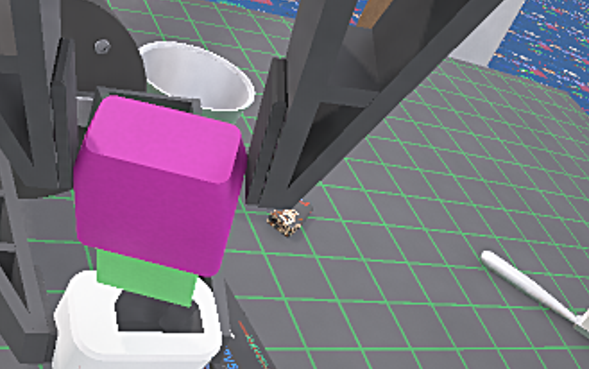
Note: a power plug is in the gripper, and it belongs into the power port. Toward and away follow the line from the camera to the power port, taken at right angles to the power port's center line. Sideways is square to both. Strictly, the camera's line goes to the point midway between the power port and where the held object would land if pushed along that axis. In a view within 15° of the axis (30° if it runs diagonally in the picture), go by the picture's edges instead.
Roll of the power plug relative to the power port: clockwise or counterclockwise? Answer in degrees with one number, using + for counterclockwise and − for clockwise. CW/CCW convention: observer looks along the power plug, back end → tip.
-23.1
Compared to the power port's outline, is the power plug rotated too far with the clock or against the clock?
with
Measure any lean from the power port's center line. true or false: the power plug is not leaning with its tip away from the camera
false
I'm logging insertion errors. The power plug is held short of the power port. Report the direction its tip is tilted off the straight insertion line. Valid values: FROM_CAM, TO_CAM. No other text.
FROM_CAM
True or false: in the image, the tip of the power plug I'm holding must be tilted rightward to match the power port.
False
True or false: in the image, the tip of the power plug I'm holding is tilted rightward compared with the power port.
True
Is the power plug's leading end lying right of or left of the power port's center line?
left
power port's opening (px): (158, 309)
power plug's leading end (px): (150, 273)
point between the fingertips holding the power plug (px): (160, 174)
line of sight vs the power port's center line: 34.4 deg
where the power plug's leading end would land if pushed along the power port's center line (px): (134, 297)
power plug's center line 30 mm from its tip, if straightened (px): (217, 173)
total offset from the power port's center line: 5.1 mm
